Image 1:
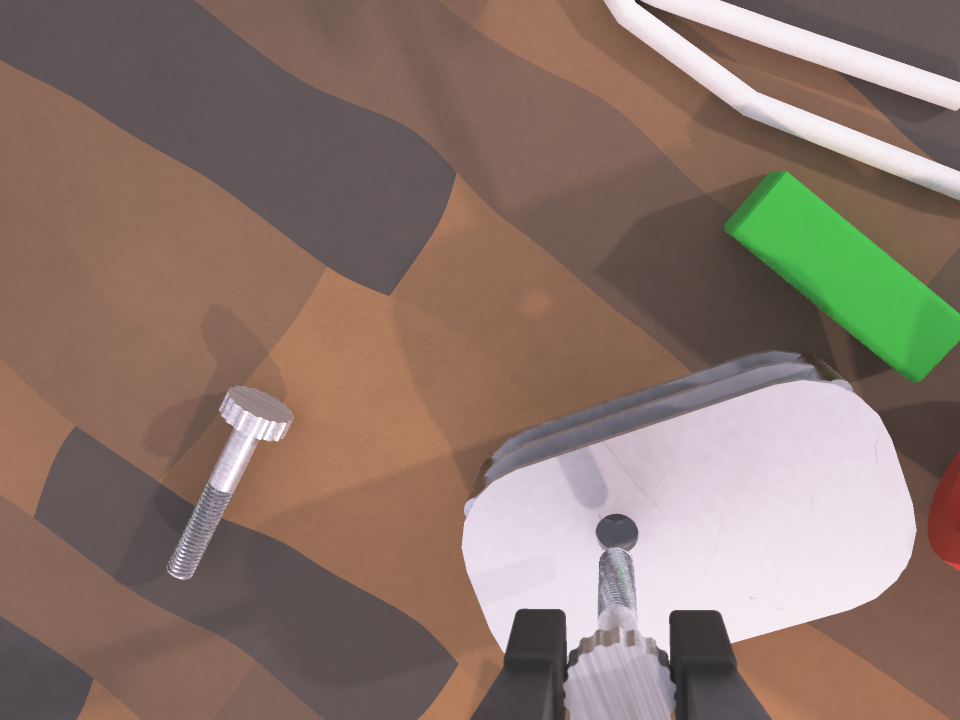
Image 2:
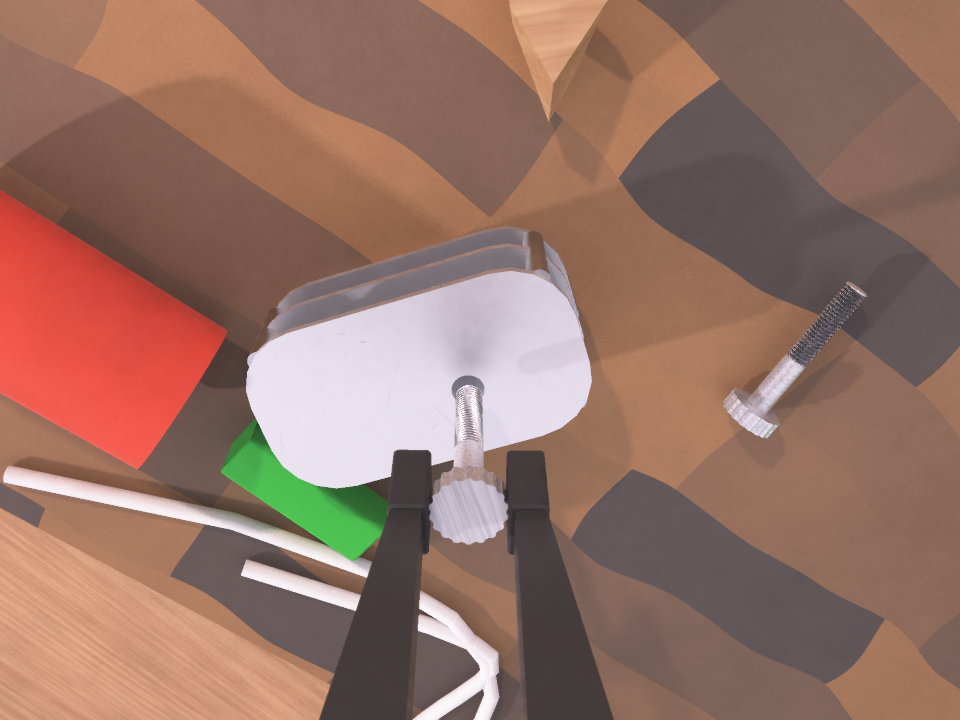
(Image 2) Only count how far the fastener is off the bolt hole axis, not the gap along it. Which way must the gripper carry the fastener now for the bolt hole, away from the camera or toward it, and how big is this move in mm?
Away from the camera, 2.4 mm.
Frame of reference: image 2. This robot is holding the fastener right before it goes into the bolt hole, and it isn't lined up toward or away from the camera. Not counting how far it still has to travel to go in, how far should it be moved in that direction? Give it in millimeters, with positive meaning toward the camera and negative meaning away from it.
-2.4 mm
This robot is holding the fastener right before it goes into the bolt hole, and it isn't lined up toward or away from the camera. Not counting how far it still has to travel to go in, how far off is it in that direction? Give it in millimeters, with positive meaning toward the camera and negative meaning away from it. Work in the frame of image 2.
+2.4 mm
